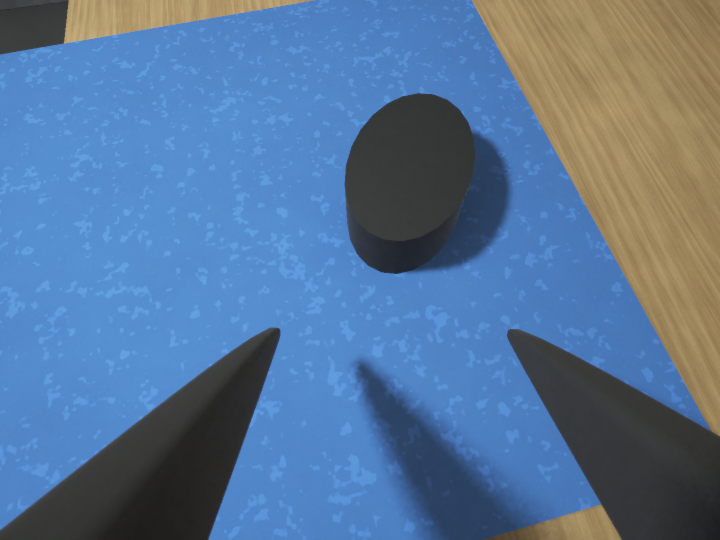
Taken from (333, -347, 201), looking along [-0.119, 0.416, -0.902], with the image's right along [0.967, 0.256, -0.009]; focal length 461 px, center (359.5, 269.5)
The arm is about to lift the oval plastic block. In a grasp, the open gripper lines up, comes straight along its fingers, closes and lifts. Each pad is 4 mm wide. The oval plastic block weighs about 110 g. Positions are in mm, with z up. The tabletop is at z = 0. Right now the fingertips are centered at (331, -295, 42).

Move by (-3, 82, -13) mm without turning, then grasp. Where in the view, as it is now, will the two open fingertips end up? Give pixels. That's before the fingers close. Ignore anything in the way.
(337, 173) and (514, 174)

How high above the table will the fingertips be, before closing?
30 mm

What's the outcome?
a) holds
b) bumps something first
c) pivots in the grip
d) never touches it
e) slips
a

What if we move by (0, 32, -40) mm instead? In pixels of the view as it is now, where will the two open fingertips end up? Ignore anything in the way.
(316, 295) and (491, 296)

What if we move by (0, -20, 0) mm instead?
(261, 386) and (500, 388)
